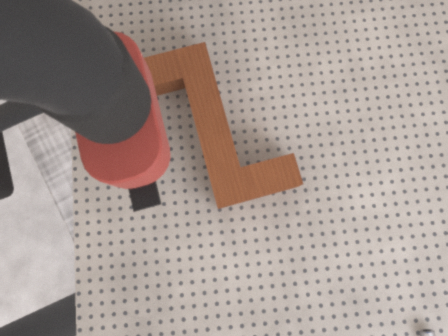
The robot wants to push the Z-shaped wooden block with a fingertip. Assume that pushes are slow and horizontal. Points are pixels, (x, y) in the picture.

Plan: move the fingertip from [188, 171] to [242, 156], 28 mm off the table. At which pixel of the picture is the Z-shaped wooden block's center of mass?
[211, 125]

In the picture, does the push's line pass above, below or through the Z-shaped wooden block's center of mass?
Below it

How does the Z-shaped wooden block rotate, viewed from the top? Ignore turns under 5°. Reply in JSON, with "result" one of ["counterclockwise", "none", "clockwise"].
{"result": "counterclockwise"}
